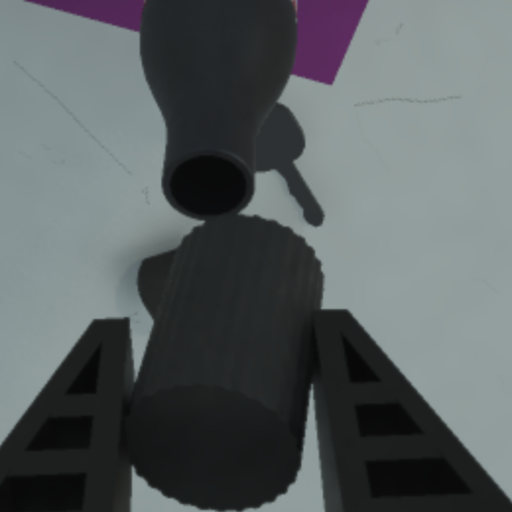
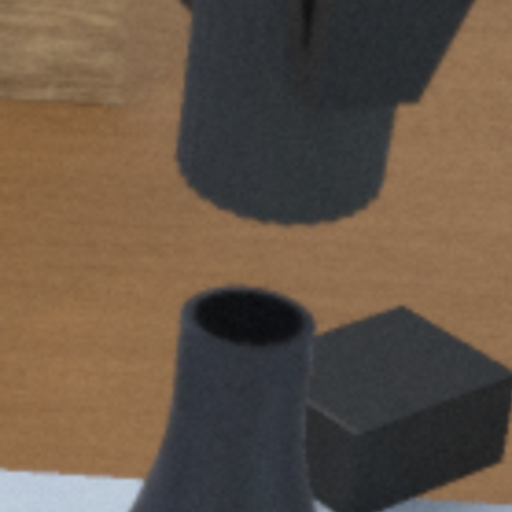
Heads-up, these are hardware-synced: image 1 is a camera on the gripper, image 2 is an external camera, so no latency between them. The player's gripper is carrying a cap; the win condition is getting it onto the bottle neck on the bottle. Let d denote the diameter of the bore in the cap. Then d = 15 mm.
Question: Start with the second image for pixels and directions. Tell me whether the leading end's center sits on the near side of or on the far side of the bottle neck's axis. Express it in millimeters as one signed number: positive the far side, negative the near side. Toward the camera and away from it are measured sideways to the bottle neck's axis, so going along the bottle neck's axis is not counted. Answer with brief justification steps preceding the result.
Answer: The second image: leading end at (279, 166), bottle neck at (248, 317)
The first image: leading end at (248, 274), bottle neck at (208, 186)
Let g be the gap along the axis, d the offset away from the second image's camera, and s the offset to the right in the second image
s ≈ 1.4 mm
In the second image it looks 14.9 mm out along the axis: 0.87 g + 0.49 d = 14.9
In the first image it looks 6.1 mm across the axis (right is positive): 0.92 d - 0.38 s = 6.1
Solving: g = 13.1 mm, d = 7.2 mm
Answer: 7.2

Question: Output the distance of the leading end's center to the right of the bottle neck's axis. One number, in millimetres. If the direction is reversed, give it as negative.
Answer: 1.4

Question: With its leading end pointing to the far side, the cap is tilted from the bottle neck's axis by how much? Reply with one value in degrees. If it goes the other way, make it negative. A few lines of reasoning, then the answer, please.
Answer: If it were straight, the cap would be seen about 65° from end-on
It's seen about 57° from end-on
Its back end leans 65 - 57 = 8° to the near side, so its leading end points to the far side
Answer: 8

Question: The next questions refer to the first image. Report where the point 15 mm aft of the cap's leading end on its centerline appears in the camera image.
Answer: (230, 356)

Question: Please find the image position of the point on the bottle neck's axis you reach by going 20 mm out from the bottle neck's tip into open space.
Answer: (201, 286)

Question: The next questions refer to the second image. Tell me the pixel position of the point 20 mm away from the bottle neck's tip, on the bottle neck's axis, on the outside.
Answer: (268, 131)

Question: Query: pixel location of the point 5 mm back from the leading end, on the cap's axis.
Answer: (285, 123)

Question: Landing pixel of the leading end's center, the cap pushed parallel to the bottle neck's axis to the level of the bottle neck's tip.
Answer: (265, 284)

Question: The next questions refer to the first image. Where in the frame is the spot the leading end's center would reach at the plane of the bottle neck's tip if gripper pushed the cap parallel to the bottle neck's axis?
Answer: (249, 211)
